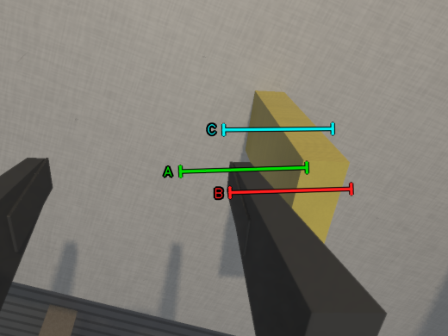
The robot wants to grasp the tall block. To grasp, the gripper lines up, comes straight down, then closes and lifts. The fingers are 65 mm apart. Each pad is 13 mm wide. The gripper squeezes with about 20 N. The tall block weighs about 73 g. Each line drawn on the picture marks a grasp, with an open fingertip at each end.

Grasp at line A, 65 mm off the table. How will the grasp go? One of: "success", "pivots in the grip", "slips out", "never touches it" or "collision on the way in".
collision on the way in
